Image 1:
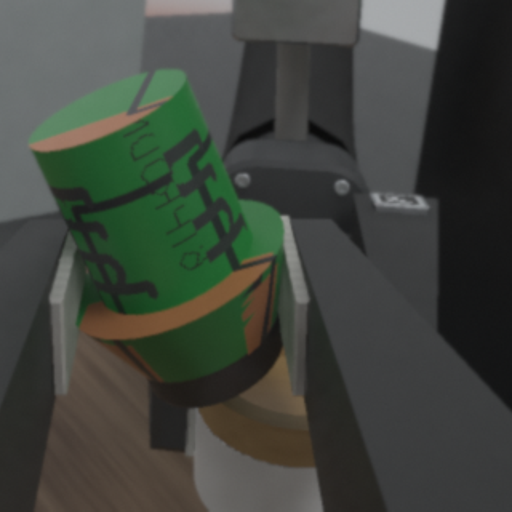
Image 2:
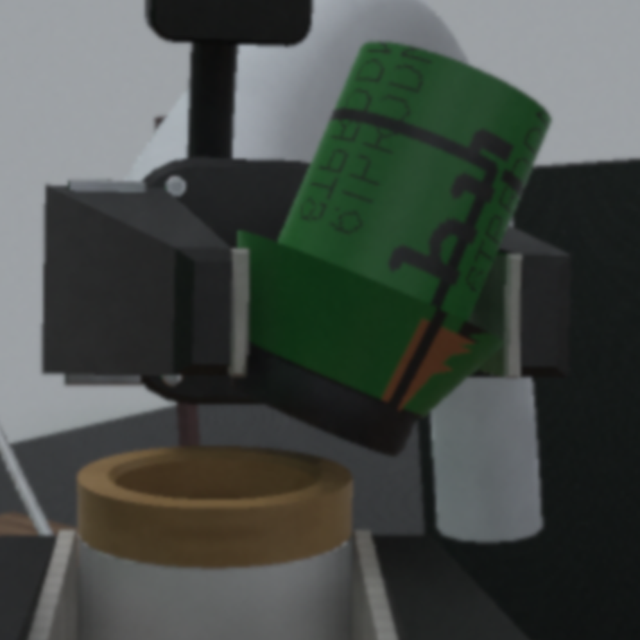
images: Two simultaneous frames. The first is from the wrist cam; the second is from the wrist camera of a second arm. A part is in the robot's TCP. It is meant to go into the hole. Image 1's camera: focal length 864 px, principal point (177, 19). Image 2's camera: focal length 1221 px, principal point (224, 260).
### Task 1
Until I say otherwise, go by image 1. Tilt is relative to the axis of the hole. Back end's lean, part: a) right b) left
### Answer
b
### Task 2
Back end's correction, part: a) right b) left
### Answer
a
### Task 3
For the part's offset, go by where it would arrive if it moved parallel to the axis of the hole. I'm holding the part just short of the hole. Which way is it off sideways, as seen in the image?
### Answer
Left.
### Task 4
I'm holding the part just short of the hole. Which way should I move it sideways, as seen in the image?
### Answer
Right.
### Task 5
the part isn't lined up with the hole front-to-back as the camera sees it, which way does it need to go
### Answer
back, away from the camera
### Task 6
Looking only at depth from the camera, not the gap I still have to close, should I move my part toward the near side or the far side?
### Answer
Toward the far side.
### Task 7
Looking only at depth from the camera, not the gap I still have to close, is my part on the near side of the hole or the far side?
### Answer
It's on the near side.
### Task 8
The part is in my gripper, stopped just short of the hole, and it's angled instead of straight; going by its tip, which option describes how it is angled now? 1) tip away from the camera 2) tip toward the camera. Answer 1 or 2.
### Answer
1
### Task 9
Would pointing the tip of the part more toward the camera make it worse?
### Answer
No
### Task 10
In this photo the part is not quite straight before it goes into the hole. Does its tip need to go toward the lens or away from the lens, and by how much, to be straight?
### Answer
Toward the lens, 4°
